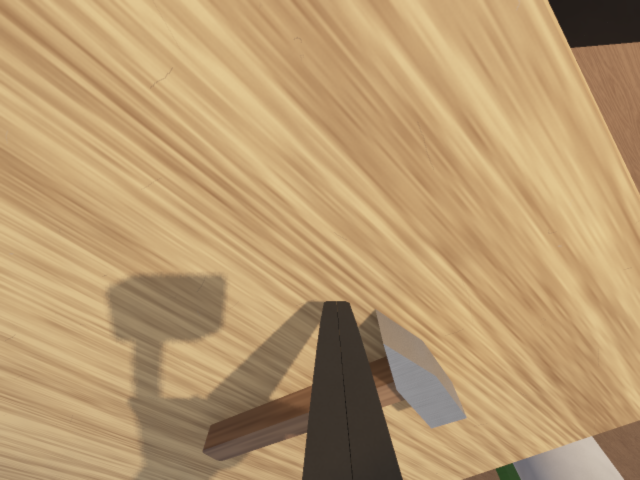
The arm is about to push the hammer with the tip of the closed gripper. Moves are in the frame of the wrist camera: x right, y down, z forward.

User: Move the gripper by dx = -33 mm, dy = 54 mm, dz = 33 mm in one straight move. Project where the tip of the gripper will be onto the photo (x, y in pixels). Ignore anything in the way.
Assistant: (275, 385)

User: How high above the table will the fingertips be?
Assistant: 13 mm

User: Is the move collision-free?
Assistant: Yes
